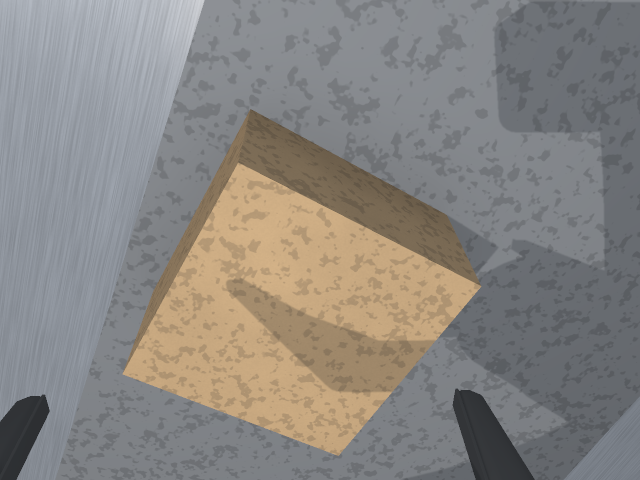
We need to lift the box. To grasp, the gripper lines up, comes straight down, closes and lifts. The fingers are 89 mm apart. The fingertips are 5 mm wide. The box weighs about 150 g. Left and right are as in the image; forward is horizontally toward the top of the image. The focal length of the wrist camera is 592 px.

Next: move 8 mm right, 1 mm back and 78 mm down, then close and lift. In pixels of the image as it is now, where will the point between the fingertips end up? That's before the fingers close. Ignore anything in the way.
[291, 232]

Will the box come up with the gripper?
No.

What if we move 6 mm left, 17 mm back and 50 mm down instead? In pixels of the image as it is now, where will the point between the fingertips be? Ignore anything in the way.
[247, 322]

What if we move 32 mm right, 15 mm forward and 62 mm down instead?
[371, 209]

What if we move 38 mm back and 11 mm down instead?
[263, 472]
